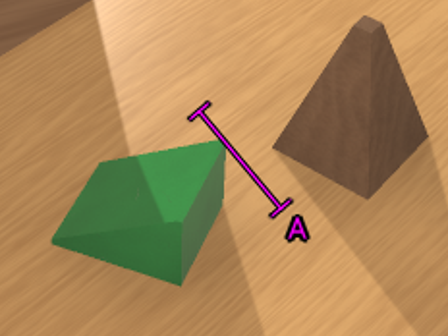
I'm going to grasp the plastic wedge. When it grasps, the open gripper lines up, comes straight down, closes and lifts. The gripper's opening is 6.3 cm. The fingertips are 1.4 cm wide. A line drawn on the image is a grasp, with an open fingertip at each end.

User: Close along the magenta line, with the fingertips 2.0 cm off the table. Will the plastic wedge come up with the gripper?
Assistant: No.
